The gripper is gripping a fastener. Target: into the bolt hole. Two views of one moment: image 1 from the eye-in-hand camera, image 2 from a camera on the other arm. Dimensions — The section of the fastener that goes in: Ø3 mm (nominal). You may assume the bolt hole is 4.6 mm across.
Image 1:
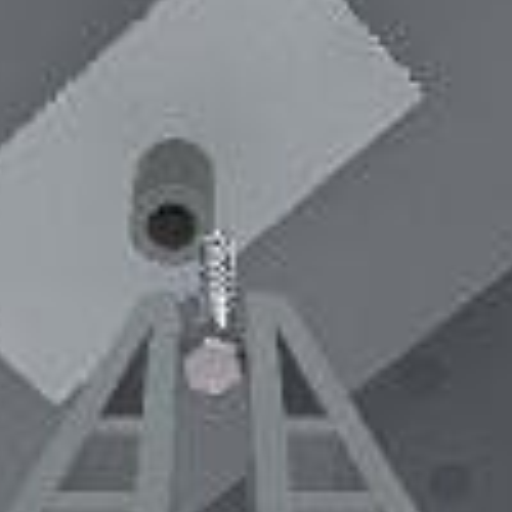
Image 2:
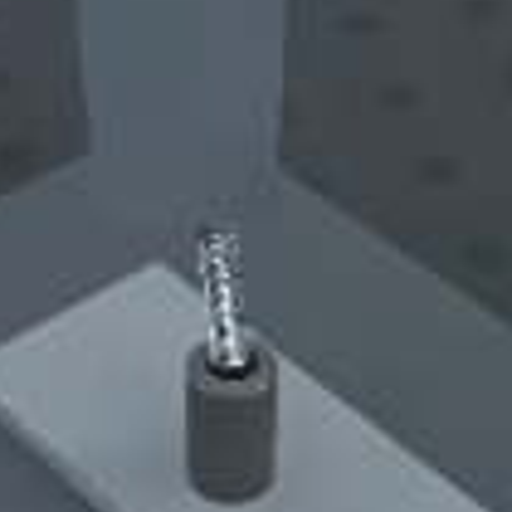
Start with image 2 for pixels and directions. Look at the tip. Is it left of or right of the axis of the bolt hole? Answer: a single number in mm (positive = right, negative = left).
-0.1
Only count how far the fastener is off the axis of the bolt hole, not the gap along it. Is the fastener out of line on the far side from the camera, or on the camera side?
On the camera side, 4.0 mm.
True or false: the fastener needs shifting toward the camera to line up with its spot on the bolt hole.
False
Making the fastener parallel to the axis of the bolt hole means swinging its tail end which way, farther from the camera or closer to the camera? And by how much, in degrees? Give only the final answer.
Closer, 1.2°
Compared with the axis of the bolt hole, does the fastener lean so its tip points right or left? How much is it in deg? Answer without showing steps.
Right, 4.5°
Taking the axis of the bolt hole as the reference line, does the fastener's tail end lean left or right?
Left
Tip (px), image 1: (216,245)
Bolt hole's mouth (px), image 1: (171,226)
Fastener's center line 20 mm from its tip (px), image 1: (212,368)
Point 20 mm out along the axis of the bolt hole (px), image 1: (164,324)
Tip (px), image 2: (230,356)
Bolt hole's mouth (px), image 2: (231,362)
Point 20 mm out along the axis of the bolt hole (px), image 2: (233,165)
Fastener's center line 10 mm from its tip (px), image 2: (220,257)
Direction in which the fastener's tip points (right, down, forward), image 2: [0.11, 0.67, 0.74]
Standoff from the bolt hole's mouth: 4.2 mm
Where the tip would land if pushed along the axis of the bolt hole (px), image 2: (229,395)
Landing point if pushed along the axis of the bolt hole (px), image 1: (216,226)
